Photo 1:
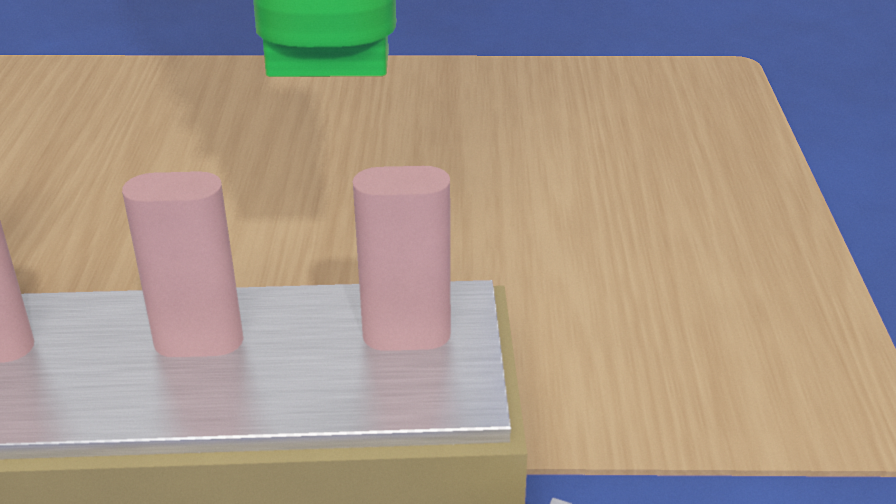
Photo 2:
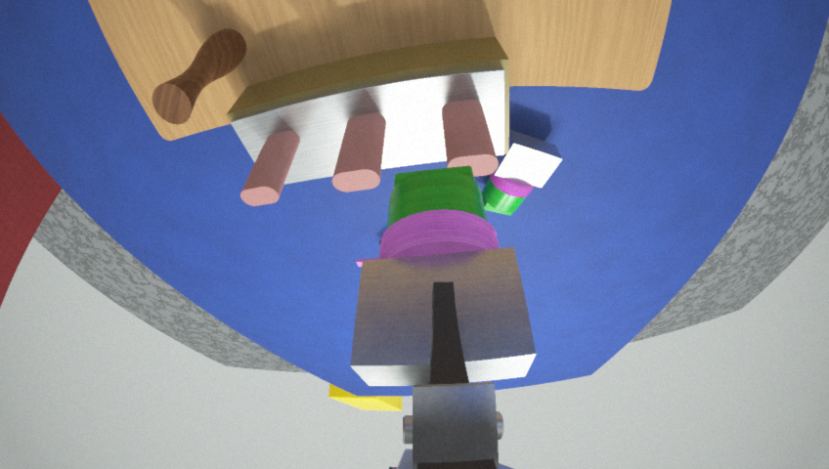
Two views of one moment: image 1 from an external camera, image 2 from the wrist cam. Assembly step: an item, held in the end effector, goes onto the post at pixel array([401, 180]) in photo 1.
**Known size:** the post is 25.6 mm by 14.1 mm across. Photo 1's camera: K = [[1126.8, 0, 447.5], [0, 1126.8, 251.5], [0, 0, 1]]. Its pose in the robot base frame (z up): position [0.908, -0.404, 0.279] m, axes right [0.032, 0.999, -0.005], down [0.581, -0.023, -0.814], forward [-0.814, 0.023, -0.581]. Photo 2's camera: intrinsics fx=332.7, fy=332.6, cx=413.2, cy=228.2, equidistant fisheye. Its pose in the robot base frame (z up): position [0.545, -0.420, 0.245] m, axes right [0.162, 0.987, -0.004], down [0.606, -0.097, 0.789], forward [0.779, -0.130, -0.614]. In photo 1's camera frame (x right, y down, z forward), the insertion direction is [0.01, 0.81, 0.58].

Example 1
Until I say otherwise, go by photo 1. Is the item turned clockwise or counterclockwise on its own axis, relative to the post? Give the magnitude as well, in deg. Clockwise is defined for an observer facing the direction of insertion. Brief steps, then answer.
Across its leading end, its midline runs from (269, 63) to (387, 63)
Matched to the post, that would run from (269, 64) to (387, 62)
So it's rolled about 1° clockwise
Answer: Clockwise, 1°
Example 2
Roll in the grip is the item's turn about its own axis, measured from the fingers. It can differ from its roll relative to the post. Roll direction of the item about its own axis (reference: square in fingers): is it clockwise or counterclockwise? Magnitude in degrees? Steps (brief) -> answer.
Across its leading end, its midline runs from (269, 63) to (387, 63)
Square in the fingers, that would run from (271, 60) to (386, 66)
So it's rolled about 9° counterclockwise
Answer: Counterclockwise, 9°
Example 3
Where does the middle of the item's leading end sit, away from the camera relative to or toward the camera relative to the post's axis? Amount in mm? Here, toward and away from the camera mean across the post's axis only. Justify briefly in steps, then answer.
Photo 1: leading end at (328, 63), post at (401, 180)
Photo 2: leading end at (435, 187), post at (472, 166)
Let g be the gap along the axis, d the offset away from photo 1's camera, and s the offset to the right in photo 1
s ≈ -17.3 mm
In photo 1 it looks 30.8 mm out along the axis: 0.85 g + 0.53 d + 0.02 s = 30.8
In photo 2 it looks 5.7 mm out along the axis: 0.67 g - 0.74 d + 0.03 s = 5.7
Solving: g = 26.8 mm, d = 15.8 mm
Answer: Away, 15.8 mm
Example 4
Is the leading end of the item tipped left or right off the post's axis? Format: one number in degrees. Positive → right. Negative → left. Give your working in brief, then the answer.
Leading end at (328, 63)
10 mm back along its center line: (326, 26)
If it were straight, that would be at (326, 27)
The difference has a component of 0.6 px right
At about 3.95 px/mm, that's 0.6 / 3.95 = 0.2 mm
Its tail end leans asin(0.2 / 10) = 1° that way, so its leading end points left
Answer: -1
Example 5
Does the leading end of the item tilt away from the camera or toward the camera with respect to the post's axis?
Toward
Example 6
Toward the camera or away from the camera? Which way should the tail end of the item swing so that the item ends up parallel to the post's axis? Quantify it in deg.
Toward, 5°
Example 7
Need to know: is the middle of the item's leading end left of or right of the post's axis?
Left
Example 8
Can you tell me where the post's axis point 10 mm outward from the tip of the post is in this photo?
(400, 147)
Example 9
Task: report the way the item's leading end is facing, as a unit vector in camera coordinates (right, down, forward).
[0.00, 0.86, 0.51]
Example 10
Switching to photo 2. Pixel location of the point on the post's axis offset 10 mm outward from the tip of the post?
(475, 180)
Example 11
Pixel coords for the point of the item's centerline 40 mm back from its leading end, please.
(439, 266)
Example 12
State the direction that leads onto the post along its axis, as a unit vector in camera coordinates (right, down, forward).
[0.00, -0.79, 0.61]
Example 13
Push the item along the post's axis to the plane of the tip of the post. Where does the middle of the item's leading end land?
(432, 146)
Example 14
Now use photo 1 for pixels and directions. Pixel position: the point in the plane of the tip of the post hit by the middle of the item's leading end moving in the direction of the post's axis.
(335, 152)
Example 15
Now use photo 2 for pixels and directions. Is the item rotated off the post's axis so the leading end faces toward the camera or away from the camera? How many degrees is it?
Away, 5°
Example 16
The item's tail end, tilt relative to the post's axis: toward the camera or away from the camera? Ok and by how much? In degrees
Toward, 5°
